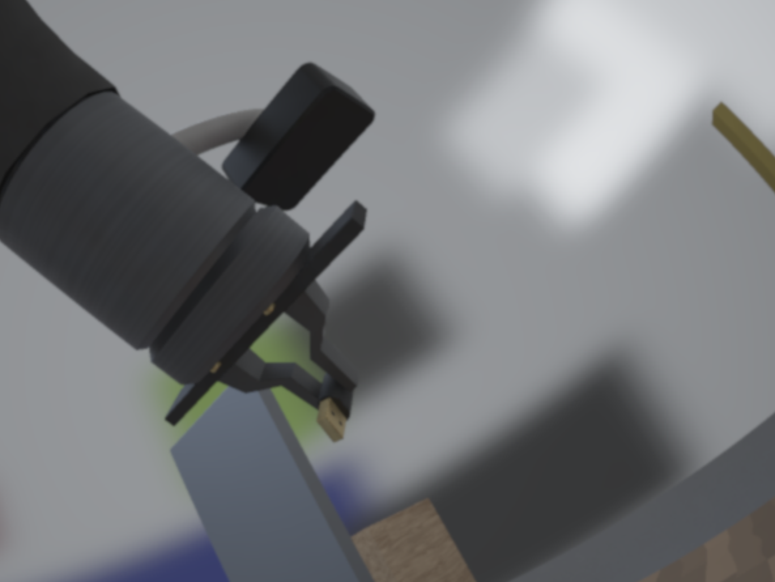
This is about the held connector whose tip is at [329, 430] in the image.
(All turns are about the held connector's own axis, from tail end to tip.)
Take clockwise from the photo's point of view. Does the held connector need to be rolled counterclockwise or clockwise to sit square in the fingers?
Counterclockwise

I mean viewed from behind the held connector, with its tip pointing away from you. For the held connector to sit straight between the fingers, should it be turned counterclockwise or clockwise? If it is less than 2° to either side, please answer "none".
Clockwise
